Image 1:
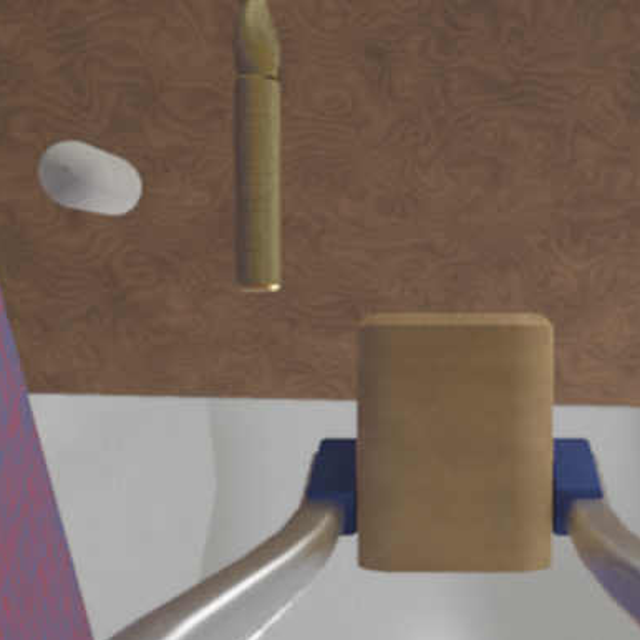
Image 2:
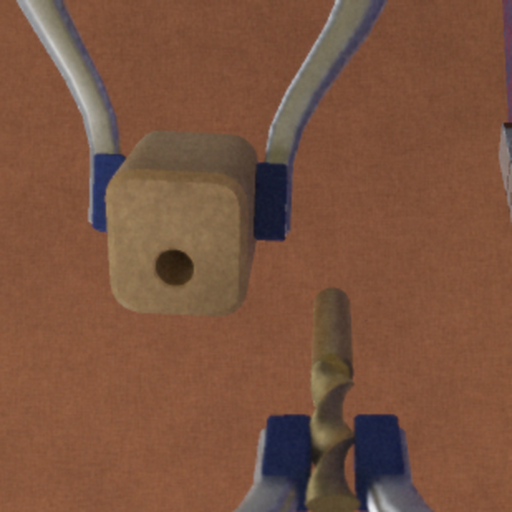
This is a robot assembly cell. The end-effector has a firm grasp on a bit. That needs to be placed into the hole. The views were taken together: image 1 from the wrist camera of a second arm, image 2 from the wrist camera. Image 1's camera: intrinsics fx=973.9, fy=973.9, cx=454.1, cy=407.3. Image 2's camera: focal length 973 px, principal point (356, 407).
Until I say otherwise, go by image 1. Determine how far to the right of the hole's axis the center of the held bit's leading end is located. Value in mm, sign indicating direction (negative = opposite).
-33
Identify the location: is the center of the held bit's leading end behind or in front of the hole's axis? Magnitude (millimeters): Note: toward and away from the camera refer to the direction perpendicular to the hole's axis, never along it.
behind, 8 mm
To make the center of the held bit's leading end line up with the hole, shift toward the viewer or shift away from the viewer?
toward
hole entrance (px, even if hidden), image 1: (458, 319)
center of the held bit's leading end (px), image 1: (257, 290)
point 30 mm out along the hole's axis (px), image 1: (458, 136)
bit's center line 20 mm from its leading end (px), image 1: (257, 171)
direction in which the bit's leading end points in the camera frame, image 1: [-0.01, 1.00, 0.05]
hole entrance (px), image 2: (174, 268)
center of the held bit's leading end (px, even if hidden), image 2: (332, 303)
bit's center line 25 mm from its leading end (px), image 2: (332, 351)
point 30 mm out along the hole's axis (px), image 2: (152, 323)
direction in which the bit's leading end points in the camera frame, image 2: [-0.02, -0.46, 0.89]
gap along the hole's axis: 5 mm
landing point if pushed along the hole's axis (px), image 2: (331, 294)
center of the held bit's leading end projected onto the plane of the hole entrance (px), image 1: (257, 321)
